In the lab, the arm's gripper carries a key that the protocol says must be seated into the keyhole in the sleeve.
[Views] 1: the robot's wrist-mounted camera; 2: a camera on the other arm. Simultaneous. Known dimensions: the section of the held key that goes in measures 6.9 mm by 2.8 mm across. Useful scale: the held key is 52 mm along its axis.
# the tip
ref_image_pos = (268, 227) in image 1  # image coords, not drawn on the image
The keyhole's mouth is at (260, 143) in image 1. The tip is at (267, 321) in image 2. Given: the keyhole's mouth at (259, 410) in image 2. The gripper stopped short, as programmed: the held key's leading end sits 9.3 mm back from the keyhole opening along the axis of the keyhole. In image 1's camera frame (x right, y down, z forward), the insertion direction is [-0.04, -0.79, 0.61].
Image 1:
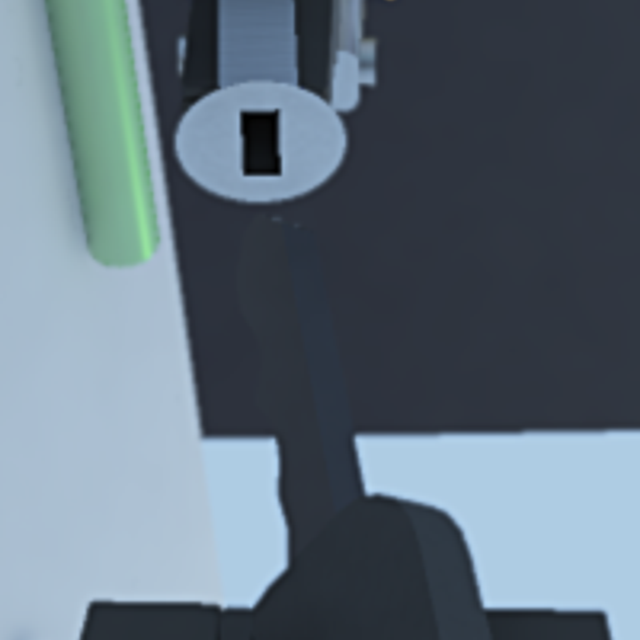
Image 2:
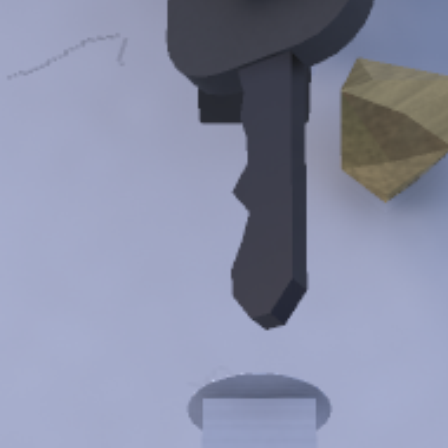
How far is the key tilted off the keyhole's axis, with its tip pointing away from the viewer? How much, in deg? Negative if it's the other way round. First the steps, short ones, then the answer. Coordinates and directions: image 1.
If it were straight, the key would be seen about 48° from end-on
It's seen about 48° from end-on
Its tail end leans 48 - 48 = 0°
Answer: 0

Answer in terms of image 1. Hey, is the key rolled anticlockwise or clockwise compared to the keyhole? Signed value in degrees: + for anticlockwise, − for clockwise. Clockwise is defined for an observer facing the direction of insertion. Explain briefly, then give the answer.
Across its tip, its midline runs from (251, 222) to (284, 232)
Matched to the keyhole, that would run from (249, 229) to (286, 225)
So it's rolled about 31° clockwise
Answer: -31

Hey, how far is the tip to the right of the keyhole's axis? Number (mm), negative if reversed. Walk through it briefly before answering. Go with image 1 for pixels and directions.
Tip at (268, 227), keyhole at (260, 143)
Gap along the axis ≈ 9.3 mm
Pushed straight in, it lands at (265, 135)
Its miss has a component of 4.5 px to the right
Scale that way ≈ 13.16 px/mm
Offset = 4.5 / 13.16 = 0.3 mm
Answer: 0.3

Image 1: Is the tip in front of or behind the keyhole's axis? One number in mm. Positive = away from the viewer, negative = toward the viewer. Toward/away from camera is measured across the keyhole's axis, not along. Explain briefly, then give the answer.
Image 1: tip at (268, 227), keyhole at (260, 143)
Image 2: tip at (267, 321), keyhole at (259, 410)
Let g be the gap along the axis, d the offset away from image 1's camera, and s the offset to the right in image 1
s ≈ 0.3 mm
In image 1 it looks 6.1 mm out along the axis: 0.71 g + 0.7 d = 6.1
In image 2 it looks 0.8 mm across the axis (right is positive): -1.0 d = 0.8
Solving: g = 9.4 mm, d = -0.8 mm
Answer: -0.8

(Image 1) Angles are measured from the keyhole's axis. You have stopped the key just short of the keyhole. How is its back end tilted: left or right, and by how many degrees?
Right, 6°
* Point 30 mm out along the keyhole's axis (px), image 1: (270, 464)
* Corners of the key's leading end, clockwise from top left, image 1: (258, 213), (291, 223), (277, 241), (244, 231)
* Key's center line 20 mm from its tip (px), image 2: (268, 141)
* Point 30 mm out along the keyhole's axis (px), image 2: (259, 151)
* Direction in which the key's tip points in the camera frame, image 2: [0.00, 0.91, -0.42]
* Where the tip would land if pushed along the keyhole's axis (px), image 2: (268, 408)

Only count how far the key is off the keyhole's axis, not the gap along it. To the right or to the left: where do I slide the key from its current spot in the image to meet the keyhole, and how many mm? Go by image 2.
To the left, 0.8 mm

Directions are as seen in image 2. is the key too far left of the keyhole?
no
